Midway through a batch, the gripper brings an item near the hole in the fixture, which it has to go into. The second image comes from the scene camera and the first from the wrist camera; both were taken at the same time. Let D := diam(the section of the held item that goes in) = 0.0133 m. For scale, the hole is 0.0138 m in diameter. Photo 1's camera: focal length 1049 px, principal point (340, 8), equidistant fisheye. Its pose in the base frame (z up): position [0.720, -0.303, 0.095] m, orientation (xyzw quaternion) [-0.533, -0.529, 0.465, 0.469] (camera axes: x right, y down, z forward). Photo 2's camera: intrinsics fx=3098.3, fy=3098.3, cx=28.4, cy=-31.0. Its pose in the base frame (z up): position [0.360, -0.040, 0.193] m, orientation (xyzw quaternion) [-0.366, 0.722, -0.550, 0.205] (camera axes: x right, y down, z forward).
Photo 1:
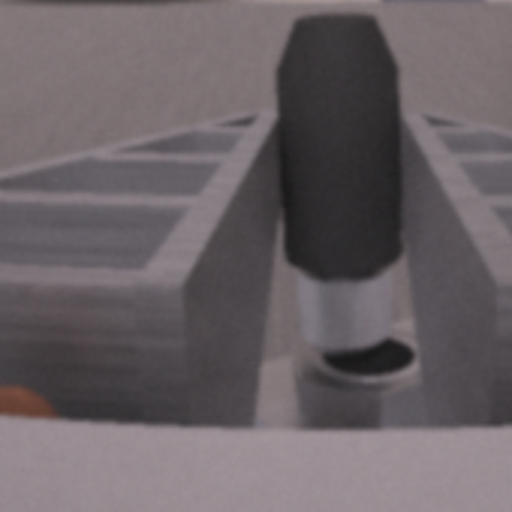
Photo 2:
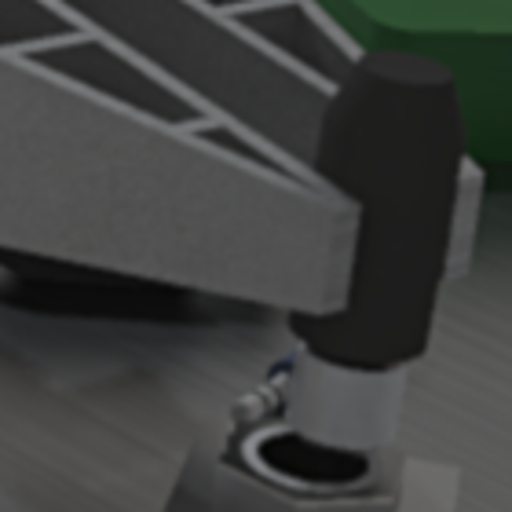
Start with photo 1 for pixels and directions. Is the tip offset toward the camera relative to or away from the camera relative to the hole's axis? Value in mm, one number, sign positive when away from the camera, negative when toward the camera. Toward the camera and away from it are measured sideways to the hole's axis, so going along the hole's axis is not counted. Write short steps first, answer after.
Photo 1: tip at (346, 341), hole at (368, 355)
Photo 2: tip at (337, 439), hole at (312, 458)
Let g be the gap along the axis, d the offset away from photo 1's camera, and s the offset to the right in photo 1
s ≈ -3.3 mm
In photo 1 it looks 2.0 mm out along the axis: 0.9 g + 0.44 d + 0.01 s = 2.0
In photo 2 it looks 2.6 mm across the axis (right is positive): 0.74 d - 0.67 s = 2.6
Solving: g = 2.0 mm, d = 0.5 mm
=> +0.5

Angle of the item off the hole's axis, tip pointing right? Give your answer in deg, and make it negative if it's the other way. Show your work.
Tip at (346, 341)
30 mm back along its center line: (339, 145)
If it were straight, that would be at (346, 145)
The difference has a component of 7.0 px left
At about 7.22 px/mm, that's 7.0 / 7.22 = 1.0 mm
Its rear end leans asin(1.0 / 30) = 2° that way, so its tip points right
=> +2
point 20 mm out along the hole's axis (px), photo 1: (370, 228)
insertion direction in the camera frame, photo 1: [0.00, 0.99, 0.13]
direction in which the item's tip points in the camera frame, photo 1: [0.03, 0.99, 0.12]
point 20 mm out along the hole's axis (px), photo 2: (335, 306)
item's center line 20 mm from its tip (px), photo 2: (365, 286)
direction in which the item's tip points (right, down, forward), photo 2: [-0.14, 0.95, 0.29]
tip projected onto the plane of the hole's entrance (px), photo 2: (335, 453)
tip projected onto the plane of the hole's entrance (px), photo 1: (346, 353)

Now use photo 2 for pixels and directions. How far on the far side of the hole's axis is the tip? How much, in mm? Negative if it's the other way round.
+2.1
